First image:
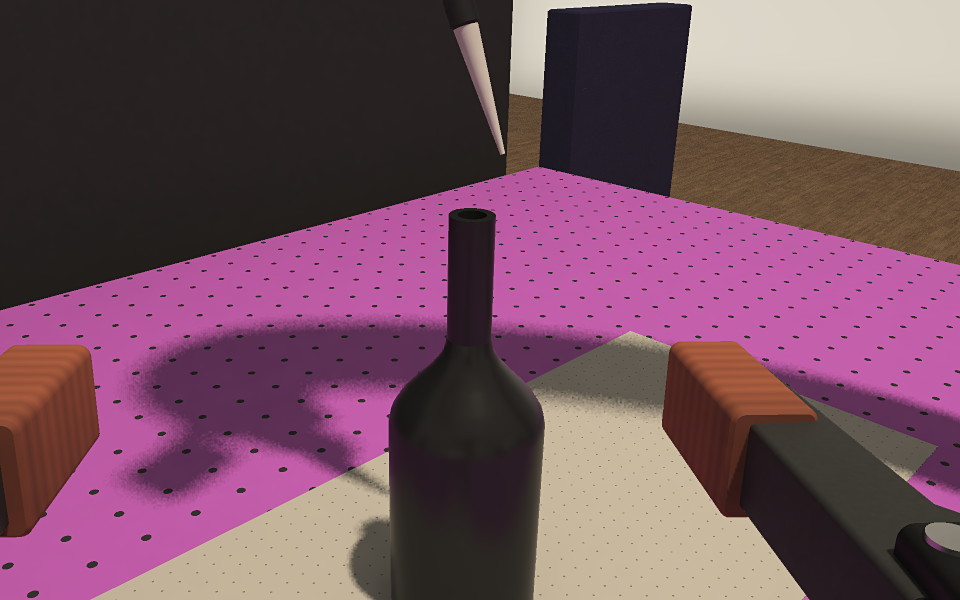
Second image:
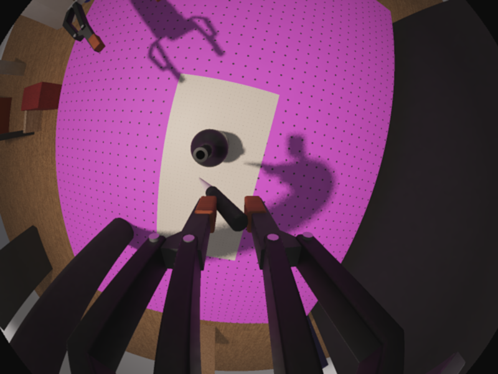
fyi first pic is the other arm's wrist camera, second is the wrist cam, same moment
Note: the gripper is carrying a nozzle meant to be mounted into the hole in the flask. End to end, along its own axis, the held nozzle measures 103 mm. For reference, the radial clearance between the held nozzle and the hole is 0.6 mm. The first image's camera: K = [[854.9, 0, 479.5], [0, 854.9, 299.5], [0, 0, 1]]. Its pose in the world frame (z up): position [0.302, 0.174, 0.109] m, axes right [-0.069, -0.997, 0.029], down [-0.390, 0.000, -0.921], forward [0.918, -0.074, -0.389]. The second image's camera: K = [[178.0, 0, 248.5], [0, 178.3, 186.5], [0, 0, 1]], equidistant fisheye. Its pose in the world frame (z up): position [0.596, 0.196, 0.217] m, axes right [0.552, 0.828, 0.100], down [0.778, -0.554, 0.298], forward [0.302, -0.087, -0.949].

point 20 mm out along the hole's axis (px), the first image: (473, 160)
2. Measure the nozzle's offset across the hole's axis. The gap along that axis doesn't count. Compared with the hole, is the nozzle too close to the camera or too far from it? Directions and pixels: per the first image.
Too far
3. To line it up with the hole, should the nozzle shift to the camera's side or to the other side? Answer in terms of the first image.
the camera's side
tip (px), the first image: (502, 154)
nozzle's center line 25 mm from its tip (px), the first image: (483, 87)
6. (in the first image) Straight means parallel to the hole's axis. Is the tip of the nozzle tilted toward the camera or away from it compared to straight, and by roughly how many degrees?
Toward the camera, 12°
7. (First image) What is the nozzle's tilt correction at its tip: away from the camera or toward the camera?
The tip needs 12° away from the camera.
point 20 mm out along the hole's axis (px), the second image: (197, 157)
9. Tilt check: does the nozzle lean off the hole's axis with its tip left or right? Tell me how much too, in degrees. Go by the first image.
19° right
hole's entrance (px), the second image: (200, 154)
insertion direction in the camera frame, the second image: [-0.10, -0.30, 0.95]
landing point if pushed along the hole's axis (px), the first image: (500, 200)
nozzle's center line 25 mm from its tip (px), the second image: (205, 184)
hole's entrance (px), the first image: (472, 214)
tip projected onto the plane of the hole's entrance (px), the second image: (201, 174)
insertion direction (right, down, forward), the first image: [-0.03, 0.92, 0.39]
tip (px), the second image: (199, 178)
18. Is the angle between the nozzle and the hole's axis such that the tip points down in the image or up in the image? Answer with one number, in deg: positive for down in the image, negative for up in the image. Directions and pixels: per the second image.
-1
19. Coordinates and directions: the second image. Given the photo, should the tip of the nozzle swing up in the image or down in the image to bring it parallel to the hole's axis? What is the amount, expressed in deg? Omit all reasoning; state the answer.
1° down
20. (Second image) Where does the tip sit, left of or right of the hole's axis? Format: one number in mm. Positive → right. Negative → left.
0.5
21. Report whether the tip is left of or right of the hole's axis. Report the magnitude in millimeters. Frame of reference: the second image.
0.5 mm right
